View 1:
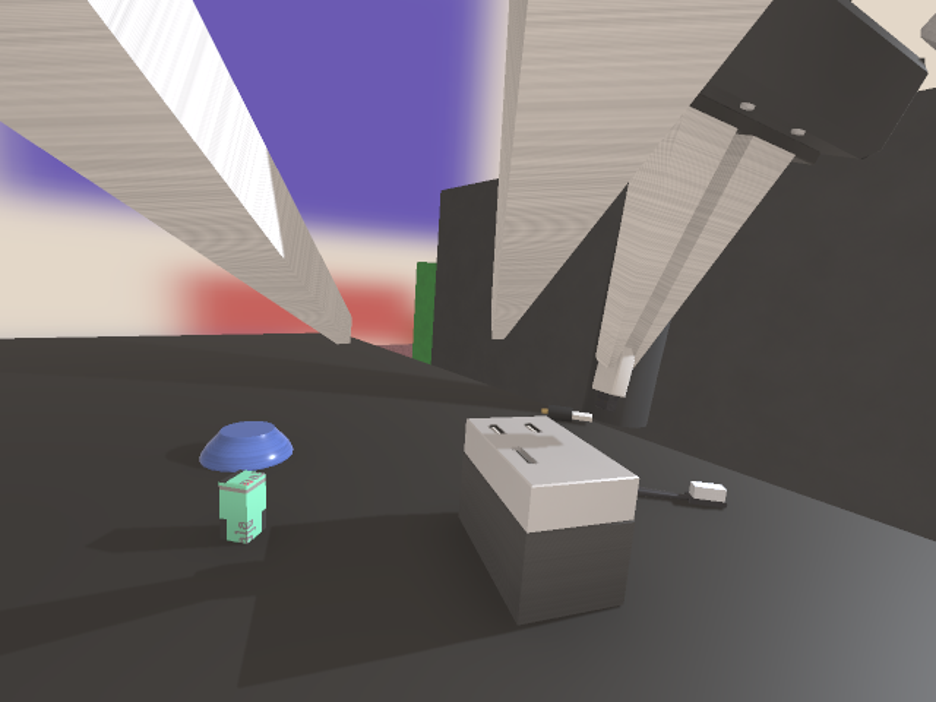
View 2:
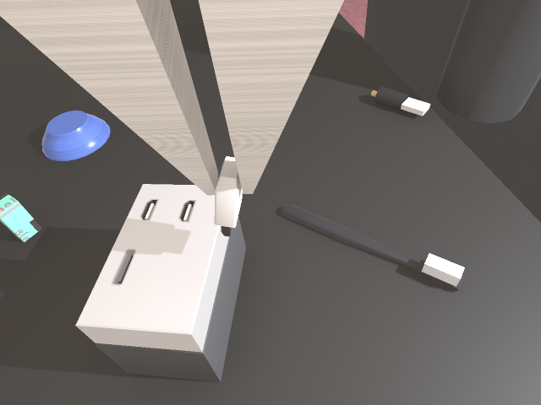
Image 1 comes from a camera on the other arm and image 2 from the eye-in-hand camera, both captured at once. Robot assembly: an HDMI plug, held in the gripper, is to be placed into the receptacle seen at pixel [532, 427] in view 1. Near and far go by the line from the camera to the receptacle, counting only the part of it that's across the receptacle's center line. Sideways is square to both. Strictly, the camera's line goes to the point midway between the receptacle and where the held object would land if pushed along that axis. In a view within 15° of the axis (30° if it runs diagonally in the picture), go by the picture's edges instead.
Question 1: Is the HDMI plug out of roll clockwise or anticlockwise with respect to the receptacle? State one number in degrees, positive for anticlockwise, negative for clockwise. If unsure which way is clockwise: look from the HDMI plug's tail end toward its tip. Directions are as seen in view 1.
1
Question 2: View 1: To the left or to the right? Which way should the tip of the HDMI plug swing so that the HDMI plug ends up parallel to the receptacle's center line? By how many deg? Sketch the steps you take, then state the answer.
Tip at (603, 408)
20 mm back along its center line: (612, 373)
If it were straight, that would be at (607, 373)
The difference has a component of 5.4 px to the right
At about 1.93 px/mm, that's 5.4 / 1.93 = 2.8 mm
Its tail end leans asin(2.8 / 20) = 8° that way, so its tip points to the left
So: 8° right
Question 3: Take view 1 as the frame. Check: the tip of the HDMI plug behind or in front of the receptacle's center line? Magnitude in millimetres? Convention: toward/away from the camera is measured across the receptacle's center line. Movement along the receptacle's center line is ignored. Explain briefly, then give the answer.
View 1: tip at (603, 408), receptacle at (532, 427)
View 2: tip at (227, 224), receptacle at (187, 210)
Let g be the gap along the axis, d the offset away from view 1's camera, and s the offset to the right in view 1
s ≈ 37.9 mm
In view 1 it looks 14.9 mm out along the axis: 0.95 g + 0.31 d - 0.02 s = 14.9
In view 2 it looks 15.0 mm across the axis (right is positive): 0.89 d + 0.46 s = 15.0
Solving: g = 17.4 mm, d = -2.7 mm
So: 2.7 mm in front
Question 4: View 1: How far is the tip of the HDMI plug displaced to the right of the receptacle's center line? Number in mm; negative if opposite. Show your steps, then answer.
Tip at (603, 408), receptacle at (532, 427)
Gap along the axis ≈ 17.5 mm
Pushed straight in, it lands at (599, 439)
Its miss has a component of 68.6 px to the right
Scale that way ≈ 1.81 px/mm
Offset = 68.6 / 1.81 = 37.9 mm
So: 37.9
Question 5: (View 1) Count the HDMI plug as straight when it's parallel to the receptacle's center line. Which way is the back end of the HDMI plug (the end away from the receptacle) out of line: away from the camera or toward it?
Away from the camera
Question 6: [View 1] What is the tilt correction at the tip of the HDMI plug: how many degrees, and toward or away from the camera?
9° away from the camera
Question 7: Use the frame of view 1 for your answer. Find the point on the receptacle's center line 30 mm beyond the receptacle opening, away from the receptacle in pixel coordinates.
(537, 377)
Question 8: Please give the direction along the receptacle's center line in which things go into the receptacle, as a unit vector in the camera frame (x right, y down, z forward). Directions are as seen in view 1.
[-0.07, 0.99, 0.16]
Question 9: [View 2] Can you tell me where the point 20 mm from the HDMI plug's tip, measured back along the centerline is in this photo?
(229, 194)
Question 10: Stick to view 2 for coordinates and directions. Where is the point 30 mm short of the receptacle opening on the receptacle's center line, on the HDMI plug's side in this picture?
(171, 171)
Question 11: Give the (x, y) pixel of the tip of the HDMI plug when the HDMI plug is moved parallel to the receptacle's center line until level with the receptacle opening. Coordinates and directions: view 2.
(234, 246)
